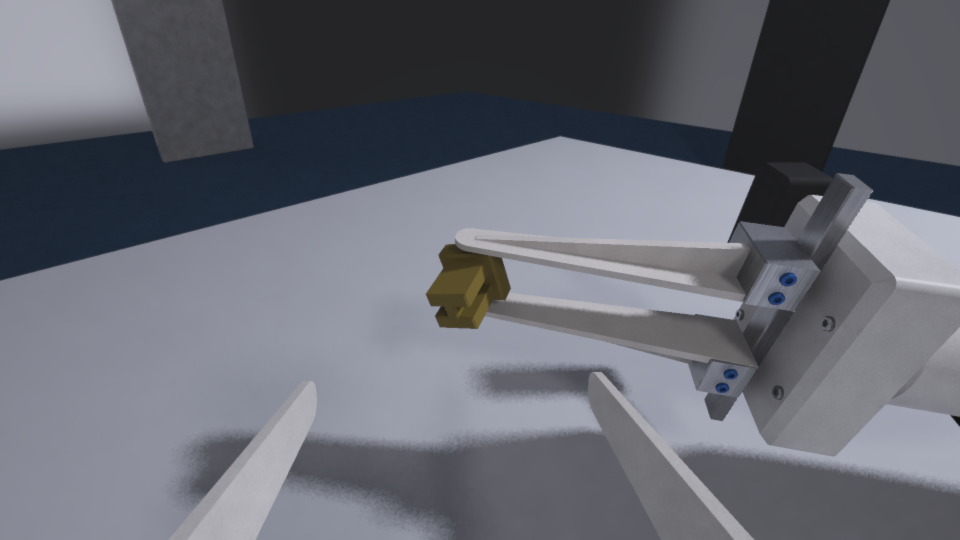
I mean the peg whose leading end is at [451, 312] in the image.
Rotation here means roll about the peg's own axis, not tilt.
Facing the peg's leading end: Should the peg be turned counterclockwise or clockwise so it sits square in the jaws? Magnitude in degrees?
clockwise, 20°

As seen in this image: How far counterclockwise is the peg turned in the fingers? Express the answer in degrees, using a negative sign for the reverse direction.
20

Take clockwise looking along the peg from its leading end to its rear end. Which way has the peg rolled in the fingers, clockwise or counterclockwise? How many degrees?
counterclockwise, 20°

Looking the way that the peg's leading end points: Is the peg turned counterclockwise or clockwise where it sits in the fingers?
clockwise
